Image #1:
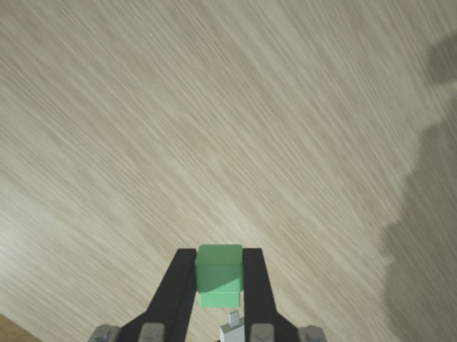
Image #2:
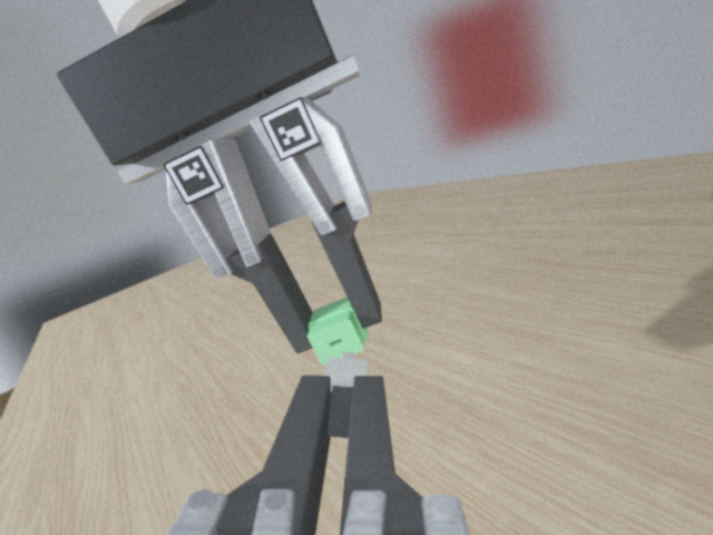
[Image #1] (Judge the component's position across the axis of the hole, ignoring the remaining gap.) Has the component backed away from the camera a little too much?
Yes
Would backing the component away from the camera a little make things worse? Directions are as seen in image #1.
Yes
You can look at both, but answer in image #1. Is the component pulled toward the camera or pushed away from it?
pushed
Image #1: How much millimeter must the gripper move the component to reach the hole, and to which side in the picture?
6.4 mm to the left
